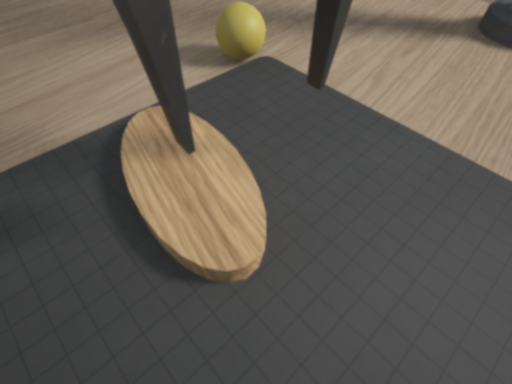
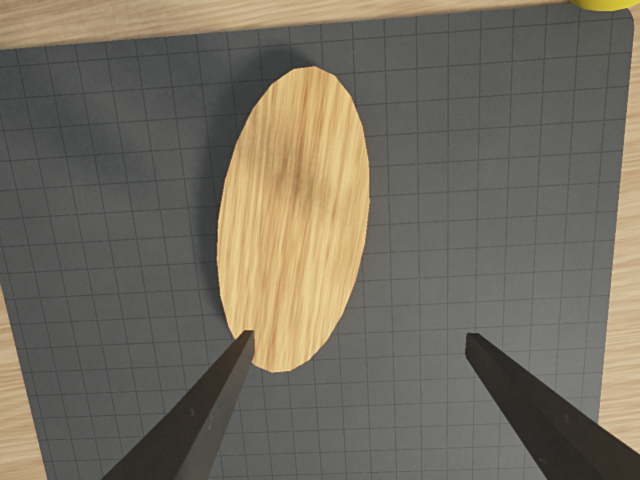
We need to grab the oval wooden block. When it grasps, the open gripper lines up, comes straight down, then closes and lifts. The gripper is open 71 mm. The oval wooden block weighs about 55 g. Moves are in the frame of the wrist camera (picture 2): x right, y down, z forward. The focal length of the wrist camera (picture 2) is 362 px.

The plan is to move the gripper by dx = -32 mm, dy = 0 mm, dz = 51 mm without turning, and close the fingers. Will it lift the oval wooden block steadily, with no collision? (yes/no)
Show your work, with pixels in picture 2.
Open fingertips: (207, 311) and (355, 312)
Their height above the table: 8 mm
Way in: clear.
The fingers overlap it by 5 mm from their tips.
Width at the pads: 55 mm
Once gripped, the pads press on it about 15° from head-on.
Weight: about 55 g
Center of mass: (293, 229), 40 mm horizontally from the middle of where it's gripped
The pads can hold that.
Answer: yes

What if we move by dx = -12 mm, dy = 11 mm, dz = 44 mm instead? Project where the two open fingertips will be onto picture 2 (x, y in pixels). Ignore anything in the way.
(245, 338) and (399, 340)
